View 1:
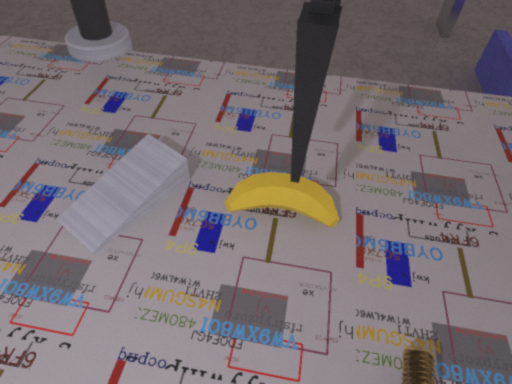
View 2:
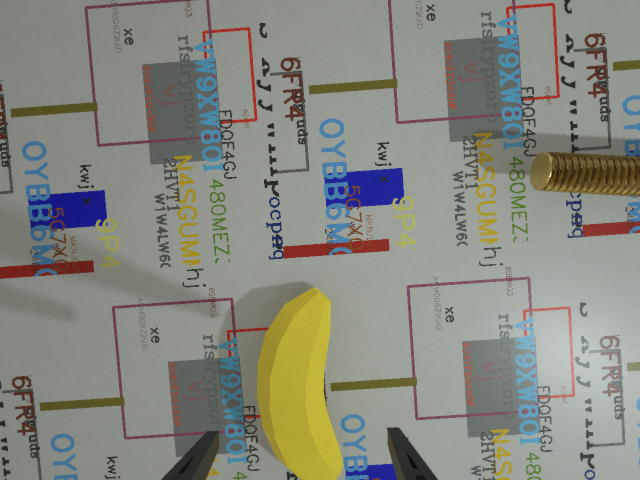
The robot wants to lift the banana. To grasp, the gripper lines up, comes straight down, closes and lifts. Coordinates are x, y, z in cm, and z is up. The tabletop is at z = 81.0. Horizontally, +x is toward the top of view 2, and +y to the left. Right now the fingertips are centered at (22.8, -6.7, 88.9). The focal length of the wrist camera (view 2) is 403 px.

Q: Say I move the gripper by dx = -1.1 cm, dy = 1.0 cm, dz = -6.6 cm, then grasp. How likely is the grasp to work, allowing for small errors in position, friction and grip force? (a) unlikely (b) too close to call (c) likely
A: c

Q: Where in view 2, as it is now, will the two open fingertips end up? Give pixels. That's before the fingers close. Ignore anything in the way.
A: (232, 394) and (348, 391)

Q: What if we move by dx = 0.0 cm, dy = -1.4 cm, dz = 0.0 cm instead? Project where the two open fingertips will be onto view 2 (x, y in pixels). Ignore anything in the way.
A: (255, 439) and (423, 436)

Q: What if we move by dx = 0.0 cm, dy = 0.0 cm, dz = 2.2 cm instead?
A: (201, 475) and (398, 471)

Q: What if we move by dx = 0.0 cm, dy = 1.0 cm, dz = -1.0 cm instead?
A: (201, 426) and (359, 423)

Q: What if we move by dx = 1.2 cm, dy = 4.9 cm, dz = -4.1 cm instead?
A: (139, 367) and (271, 364)

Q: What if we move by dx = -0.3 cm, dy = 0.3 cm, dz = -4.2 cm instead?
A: (236, 398) and (367, 395)
